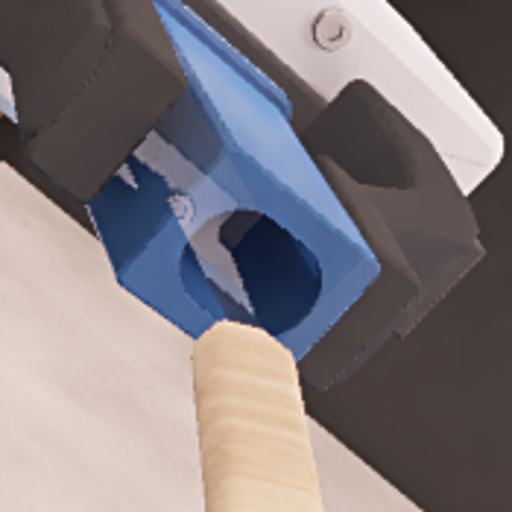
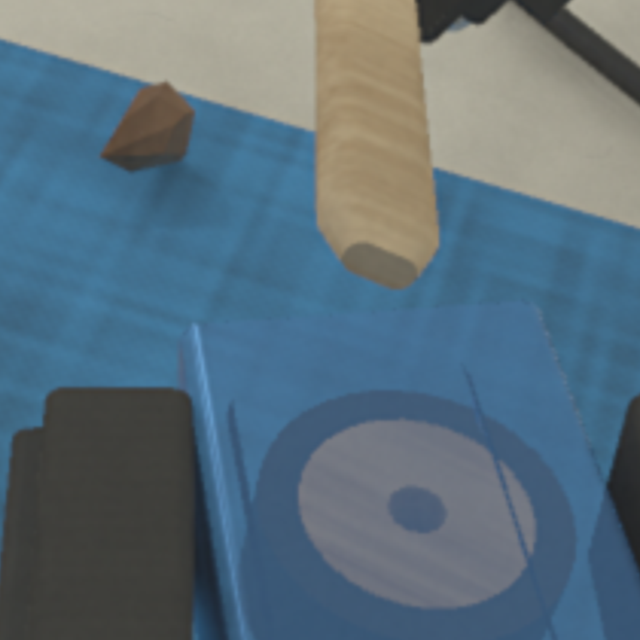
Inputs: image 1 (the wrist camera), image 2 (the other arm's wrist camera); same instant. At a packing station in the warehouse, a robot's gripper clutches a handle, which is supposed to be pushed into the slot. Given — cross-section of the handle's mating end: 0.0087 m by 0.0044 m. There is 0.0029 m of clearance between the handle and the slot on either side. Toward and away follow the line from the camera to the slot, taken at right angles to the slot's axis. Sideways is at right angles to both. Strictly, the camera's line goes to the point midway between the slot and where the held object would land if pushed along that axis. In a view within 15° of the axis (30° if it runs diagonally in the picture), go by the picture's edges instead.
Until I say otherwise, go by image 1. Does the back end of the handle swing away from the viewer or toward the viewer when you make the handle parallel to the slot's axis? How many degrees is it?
away, 7.3 degrees
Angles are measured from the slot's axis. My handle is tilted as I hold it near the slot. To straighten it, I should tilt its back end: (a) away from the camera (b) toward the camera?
a
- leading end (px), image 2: [379, 266]
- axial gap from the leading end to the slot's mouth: 13.9 mm
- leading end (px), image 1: [239, 339]
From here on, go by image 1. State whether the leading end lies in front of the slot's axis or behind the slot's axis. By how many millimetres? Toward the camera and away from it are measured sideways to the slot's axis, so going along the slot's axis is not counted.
in front, 3.7 mm
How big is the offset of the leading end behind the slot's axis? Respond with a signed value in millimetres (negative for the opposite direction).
-3.7
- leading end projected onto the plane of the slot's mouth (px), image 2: [425, 421]
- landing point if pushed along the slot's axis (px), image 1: [201, 262]
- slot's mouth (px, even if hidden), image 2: [350, 407]
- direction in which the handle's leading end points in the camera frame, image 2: [-0.05, 0.62, -0.78]
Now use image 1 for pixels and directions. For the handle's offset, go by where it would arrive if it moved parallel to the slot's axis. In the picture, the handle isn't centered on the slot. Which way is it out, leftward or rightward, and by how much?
Leftward, 3.4 mm
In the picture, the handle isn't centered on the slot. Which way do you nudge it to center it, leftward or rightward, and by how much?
Rightward, 3.4 mm
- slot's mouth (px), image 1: [251, 275]
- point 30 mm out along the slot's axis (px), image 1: [347, 456]
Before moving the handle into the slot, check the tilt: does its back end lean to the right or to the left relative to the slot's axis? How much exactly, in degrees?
left, 7.9 degrees
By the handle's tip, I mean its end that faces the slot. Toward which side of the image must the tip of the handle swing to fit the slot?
Left
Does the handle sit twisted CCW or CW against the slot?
It sits twisted 25.2° CCW.
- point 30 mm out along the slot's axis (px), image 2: [272, 100]
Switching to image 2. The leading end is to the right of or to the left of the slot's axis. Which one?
right
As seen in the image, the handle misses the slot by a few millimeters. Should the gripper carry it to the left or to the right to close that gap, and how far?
To the left, 4.0 mm
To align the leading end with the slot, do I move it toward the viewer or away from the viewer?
toward
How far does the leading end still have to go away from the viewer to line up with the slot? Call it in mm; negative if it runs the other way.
-3.0
